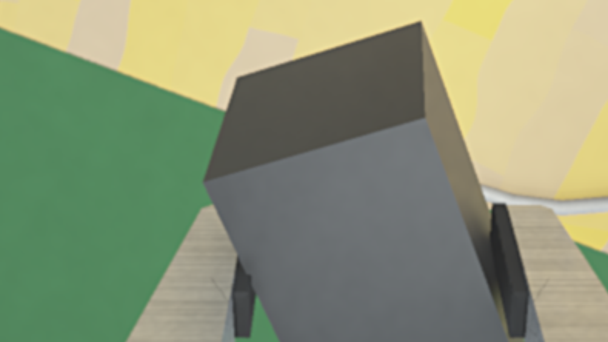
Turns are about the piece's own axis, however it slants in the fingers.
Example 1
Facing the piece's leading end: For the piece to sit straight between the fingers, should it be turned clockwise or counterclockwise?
counterclockwise

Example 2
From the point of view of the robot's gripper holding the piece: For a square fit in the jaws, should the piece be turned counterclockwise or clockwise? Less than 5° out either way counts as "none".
clockwise
